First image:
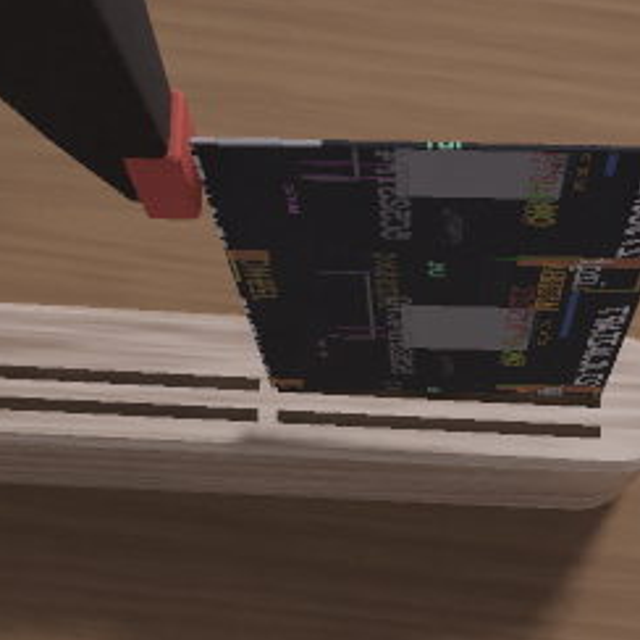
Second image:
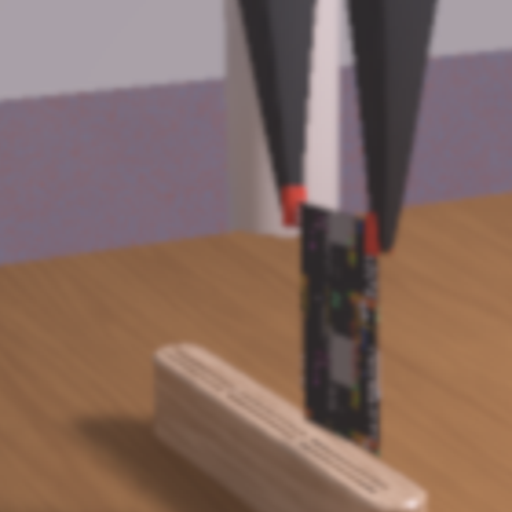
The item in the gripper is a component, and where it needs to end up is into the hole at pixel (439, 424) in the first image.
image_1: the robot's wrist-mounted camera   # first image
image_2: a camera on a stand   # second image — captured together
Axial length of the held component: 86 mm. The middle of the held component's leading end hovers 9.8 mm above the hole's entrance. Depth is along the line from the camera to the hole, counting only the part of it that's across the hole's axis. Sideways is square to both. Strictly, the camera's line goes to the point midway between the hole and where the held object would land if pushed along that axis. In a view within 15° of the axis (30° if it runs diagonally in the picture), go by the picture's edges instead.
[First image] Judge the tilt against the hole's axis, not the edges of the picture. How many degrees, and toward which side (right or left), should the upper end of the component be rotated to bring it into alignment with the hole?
5.5° to the right

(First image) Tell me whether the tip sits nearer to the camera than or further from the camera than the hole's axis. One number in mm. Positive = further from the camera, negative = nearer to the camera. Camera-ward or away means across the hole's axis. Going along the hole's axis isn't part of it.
3

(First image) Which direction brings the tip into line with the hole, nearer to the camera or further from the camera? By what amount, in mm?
3 mm nearer

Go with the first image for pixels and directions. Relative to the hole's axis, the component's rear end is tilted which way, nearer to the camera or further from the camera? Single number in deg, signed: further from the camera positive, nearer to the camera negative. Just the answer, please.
0.3

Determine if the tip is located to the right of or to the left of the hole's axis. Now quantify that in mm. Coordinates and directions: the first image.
3 mm left

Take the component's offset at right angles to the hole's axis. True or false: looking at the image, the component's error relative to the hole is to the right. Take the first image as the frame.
False
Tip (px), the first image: [435, 389]
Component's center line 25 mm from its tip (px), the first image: [437, 338]
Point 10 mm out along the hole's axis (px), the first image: [445, 409]
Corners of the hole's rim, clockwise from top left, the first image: [277, 409], [600, 425], [600, 438], [276, 423]
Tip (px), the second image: [340, 438]
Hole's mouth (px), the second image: [335, 466]
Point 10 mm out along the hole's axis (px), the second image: [335, 441]
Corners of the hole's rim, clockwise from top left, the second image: [295, 442], [301, 441], [377, 491], [372, 493]
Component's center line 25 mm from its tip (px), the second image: [339, 373]
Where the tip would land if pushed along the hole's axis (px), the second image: [340, 462]
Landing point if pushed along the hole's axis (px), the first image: [430, 404]

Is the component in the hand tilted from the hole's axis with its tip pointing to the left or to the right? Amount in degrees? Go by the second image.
0.8 degrees right
